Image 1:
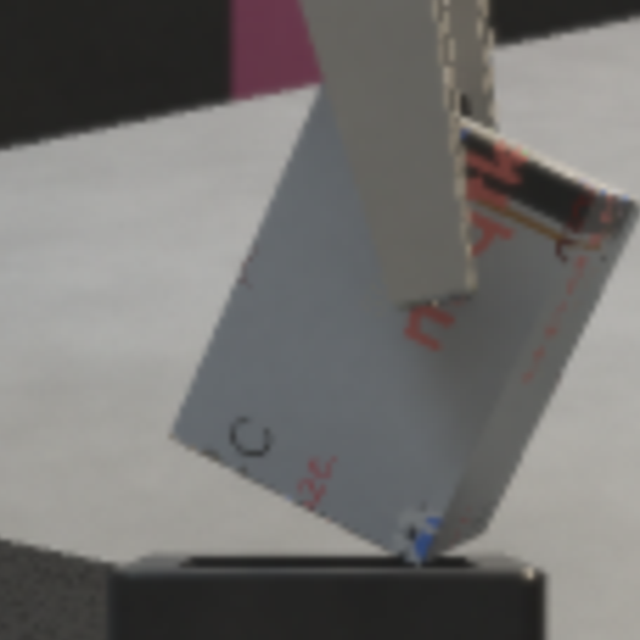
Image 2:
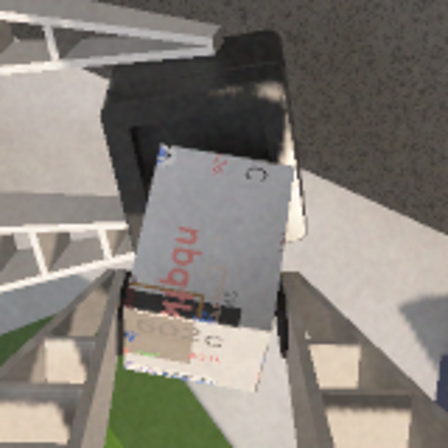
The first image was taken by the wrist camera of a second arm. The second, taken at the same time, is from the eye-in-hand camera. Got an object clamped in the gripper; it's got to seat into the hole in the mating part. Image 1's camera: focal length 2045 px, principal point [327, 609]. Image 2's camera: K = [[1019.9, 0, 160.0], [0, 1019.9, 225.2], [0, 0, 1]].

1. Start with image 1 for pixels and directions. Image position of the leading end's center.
[334, 488]
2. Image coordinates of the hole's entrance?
[327, 562]
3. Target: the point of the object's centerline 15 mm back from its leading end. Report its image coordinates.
[414, 313]
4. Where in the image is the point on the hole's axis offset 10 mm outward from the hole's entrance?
[327, 432]
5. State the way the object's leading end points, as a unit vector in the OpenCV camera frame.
[-0.41, 0.87, 0.27]
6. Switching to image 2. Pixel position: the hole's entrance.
[206, 175]
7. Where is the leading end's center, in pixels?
[222, 192]
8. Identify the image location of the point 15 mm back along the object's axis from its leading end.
[208, 270]
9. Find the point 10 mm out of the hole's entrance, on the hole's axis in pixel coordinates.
[204, 205]
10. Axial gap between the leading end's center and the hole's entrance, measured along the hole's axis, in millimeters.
5.7 mm
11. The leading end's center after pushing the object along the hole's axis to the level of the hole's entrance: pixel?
[223, 176]
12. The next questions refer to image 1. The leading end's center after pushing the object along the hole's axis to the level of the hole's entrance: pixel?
[334, 560]
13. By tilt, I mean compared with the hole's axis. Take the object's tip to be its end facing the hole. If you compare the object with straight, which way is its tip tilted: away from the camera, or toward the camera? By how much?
Away from the camera, 13 degrees
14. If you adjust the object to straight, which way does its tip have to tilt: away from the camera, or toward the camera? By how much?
Toward the camera, 13 degrees
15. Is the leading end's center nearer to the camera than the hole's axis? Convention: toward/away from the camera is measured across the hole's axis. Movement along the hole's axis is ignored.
no
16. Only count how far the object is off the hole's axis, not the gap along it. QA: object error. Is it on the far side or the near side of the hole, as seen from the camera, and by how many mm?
Far side, 2.9 mm
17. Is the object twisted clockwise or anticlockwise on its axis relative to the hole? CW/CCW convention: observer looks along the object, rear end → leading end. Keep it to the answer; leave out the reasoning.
clockwise
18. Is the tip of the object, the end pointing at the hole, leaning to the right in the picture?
No
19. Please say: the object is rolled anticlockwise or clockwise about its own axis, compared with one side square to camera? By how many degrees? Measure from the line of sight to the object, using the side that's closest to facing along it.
13° clockwise
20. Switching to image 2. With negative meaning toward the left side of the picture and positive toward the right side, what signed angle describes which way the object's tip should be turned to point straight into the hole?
-7°
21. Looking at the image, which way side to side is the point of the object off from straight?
Right
